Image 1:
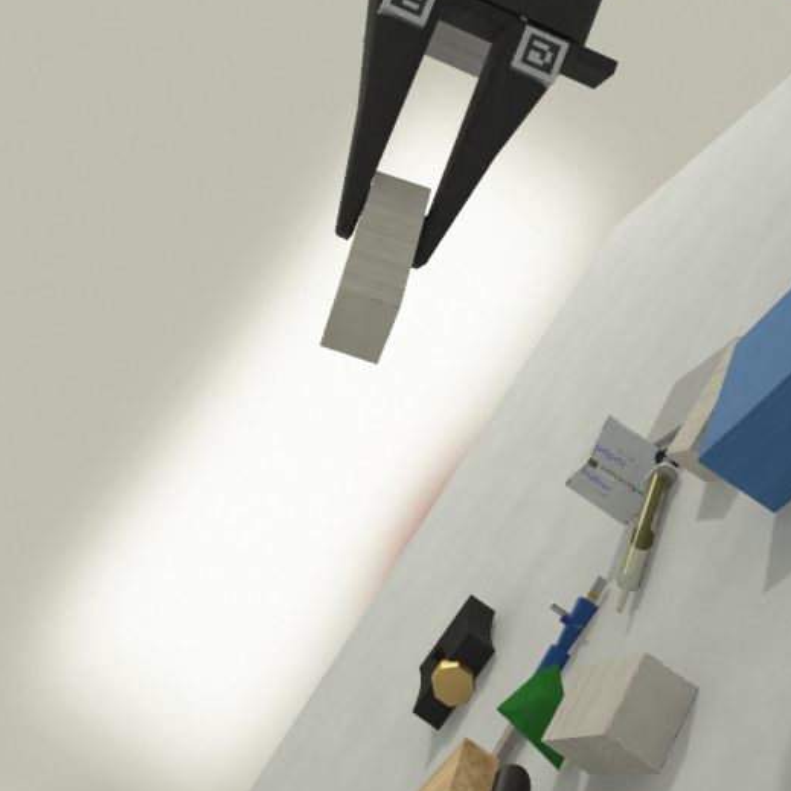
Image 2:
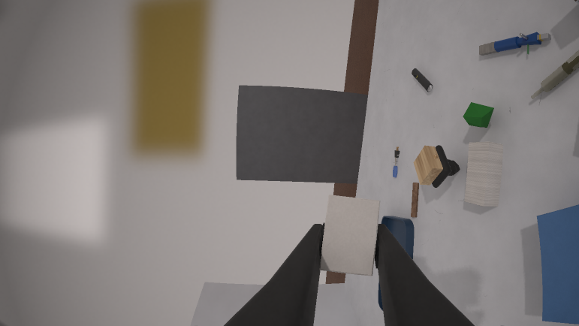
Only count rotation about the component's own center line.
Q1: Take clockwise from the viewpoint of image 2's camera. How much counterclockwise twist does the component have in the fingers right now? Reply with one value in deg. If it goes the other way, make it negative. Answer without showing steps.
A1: -7

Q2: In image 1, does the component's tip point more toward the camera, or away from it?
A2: toward

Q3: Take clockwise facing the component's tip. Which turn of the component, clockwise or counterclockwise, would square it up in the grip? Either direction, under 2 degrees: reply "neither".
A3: clockwise

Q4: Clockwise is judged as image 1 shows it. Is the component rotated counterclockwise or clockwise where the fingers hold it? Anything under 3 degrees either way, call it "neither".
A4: counterclockwise

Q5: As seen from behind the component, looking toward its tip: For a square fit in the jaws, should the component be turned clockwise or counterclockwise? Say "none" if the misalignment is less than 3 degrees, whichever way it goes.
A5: counterclockwise
